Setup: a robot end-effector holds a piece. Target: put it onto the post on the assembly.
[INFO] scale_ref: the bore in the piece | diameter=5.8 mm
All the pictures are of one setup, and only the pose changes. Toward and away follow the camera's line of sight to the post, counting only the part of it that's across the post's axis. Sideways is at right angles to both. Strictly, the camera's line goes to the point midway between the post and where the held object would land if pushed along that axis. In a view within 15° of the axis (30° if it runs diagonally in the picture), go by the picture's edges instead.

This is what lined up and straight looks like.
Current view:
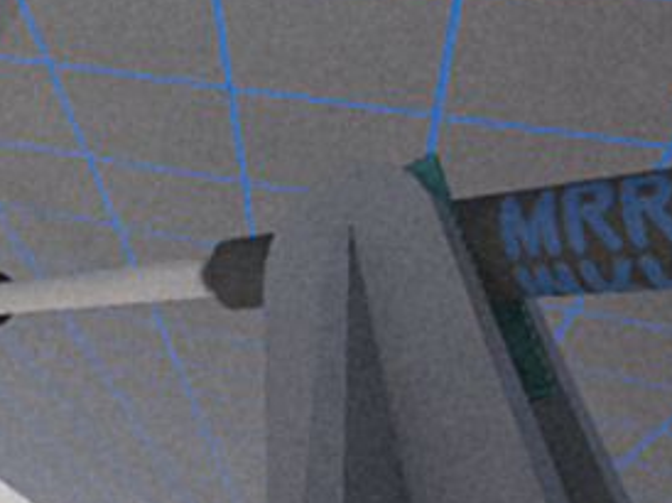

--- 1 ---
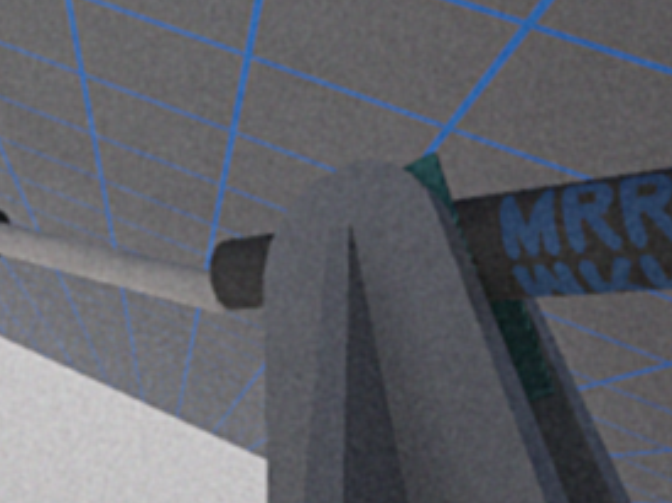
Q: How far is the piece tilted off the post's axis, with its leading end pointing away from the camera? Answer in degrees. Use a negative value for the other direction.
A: 8
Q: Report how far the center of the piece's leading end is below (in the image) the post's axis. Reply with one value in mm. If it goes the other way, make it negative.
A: -3
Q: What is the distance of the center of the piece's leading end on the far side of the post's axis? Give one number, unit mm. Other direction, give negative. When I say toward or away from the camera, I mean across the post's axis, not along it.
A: -3
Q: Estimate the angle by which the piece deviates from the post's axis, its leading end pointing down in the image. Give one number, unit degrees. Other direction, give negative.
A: 13
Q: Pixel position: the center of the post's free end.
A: (229, 294)
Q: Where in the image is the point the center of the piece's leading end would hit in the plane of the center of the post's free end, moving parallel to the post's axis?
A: (223, 272)

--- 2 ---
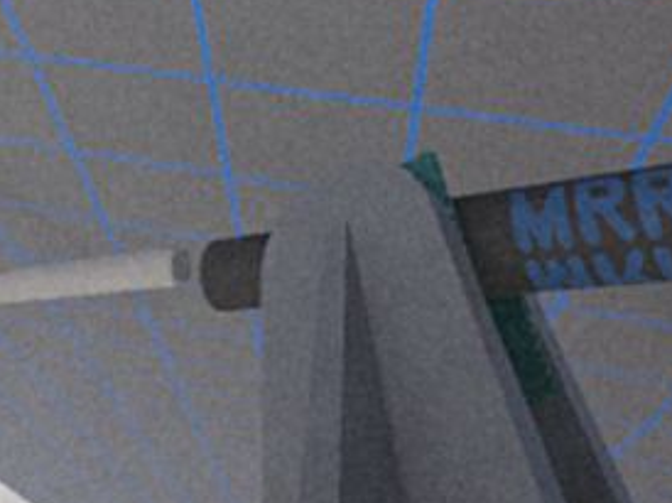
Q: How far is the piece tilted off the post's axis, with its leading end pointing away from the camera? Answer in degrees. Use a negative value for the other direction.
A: -6
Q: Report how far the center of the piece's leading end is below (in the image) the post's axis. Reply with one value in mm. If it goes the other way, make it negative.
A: 2
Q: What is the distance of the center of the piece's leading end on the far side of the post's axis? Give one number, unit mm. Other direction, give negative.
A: 1
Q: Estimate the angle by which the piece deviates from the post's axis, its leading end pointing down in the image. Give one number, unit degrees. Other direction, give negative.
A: 0
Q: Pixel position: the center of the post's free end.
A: (181, 265)
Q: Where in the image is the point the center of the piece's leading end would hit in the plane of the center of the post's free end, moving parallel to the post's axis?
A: (185, 278)

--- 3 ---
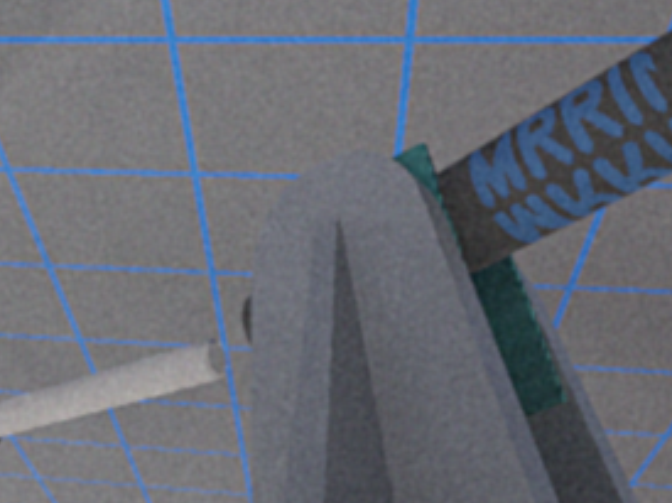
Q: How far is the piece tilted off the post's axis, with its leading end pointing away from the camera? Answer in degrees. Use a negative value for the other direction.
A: 12
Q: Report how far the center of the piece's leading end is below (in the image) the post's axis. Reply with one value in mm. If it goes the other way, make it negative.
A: -2
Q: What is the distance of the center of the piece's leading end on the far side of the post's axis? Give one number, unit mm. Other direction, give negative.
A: -1
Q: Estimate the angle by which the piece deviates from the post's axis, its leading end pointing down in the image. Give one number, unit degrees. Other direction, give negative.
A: 8
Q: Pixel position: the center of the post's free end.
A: (217, 358)
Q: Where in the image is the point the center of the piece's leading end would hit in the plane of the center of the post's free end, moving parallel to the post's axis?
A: (209, 343)

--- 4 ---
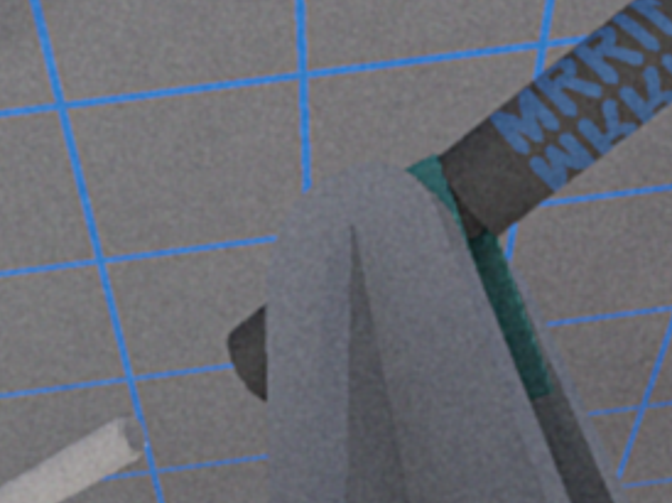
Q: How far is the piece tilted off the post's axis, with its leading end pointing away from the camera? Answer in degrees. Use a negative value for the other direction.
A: -5
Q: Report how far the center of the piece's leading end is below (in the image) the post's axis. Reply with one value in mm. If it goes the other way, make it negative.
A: 0
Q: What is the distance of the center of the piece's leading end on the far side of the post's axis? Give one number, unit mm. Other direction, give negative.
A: 2
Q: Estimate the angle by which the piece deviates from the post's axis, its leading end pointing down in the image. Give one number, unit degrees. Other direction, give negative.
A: 7
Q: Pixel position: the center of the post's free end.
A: (134, 433)
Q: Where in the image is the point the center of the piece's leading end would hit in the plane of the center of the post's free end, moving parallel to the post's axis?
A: (144, 427)

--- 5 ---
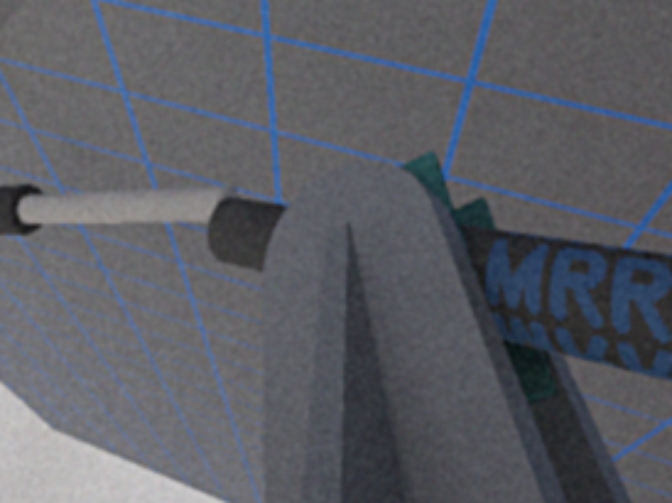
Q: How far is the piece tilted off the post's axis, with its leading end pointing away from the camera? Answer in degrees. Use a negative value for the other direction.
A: 2
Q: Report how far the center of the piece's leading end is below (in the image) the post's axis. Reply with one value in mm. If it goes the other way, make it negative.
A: 4
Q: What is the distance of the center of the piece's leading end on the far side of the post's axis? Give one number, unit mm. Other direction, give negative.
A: -2
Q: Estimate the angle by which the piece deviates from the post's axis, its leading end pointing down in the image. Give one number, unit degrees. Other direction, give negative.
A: -7
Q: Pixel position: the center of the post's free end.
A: (232, 203)
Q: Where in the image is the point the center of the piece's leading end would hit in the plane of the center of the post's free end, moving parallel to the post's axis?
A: (225, 229)
